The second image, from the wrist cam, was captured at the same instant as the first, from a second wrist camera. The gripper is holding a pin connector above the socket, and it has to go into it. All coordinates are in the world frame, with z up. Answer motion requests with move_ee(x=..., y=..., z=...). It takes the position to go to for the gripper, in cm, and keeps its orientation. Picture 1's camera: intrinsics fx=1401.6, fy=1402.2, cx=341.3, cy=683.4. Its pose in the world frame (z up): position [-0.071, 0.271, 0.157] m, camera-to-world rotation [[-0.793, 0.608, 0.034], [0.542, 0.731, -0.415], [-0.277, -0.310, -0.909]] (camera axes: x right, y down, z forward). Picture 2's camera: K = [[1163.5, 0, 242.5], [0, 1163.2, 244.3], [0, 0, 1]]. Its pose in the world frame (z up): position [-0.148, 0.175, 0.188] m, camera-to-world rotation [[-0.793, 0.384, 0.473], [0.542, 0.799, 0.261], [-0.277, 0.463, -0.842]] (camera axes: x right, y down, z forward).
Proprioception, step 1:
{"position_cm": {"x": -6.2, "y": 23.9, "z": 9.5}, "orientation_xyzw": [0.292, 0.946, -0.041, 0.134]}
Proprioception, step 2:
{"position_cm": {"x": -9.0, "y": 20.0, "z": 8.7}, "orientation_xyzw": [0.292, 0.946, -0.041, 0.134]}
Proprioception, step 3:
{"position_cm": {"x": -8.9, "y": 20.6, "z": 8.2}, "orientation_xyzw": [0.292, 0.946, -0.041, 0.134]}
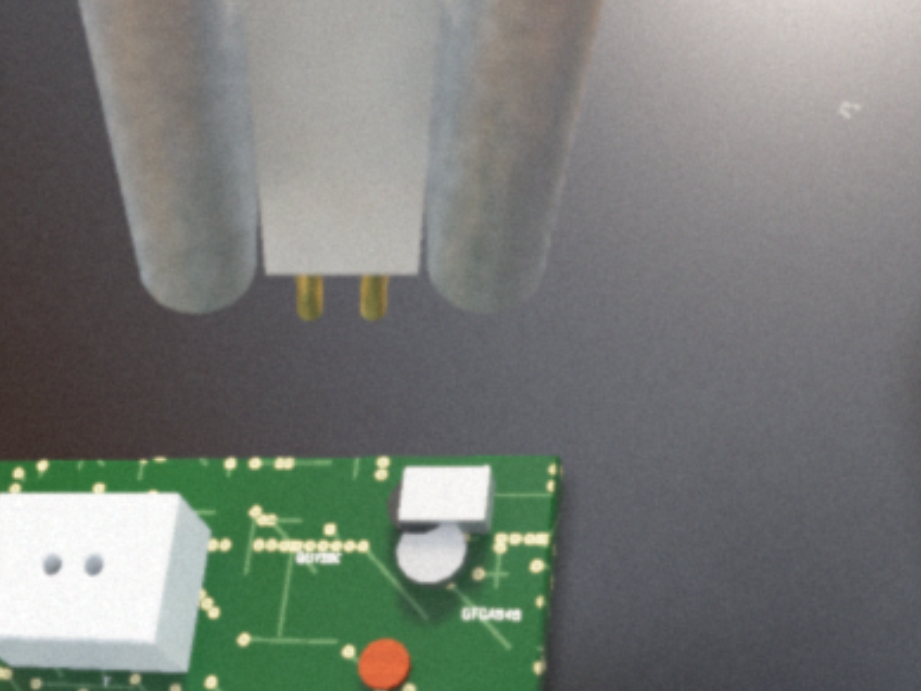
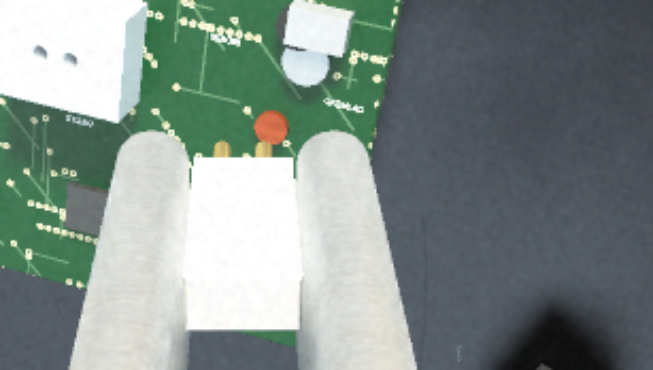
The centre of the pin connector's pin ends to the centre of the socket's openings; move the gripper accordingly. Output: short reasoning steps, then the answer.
Now at {"x": -8.9, "y": 20.6, "z": 8.2}
Move by {"x": 3.5, "y": -1.9, "z": -3.3}
x: -8.9 + 3.5 = -5.4
y: 20.6 - 1.9 = 18.7
z: 8.2 - 3.3 = 4.9
So: move_ee(x=-5.4, y=18.7, z=4.9)

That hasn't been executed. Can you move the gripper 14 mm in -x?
move_ee(x=-10.3, y=20.6, z=8.2)

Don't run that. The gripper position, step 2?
{"x": -9.0, "y": 20.0, "z": 8.7}
